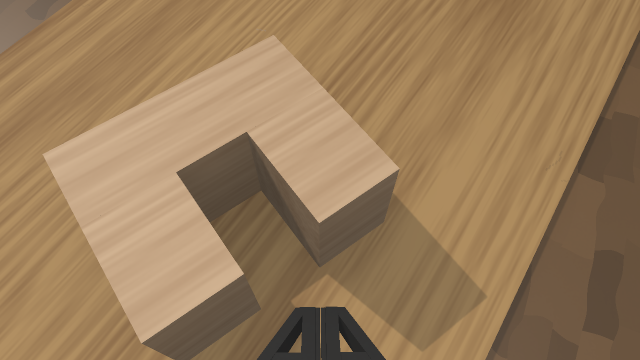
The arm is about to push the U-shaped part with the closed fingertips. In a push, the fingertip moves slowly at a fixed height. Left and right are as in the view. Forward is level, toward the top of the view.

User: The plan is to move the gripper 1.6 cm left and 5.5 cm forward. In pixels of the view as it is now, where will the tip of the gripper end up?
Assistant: [266, 123]

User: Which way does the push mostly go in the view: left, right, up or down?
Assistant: up

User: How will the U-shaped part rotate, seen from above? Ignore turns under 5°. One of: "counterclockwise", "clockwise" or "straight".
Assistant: counterclockwise
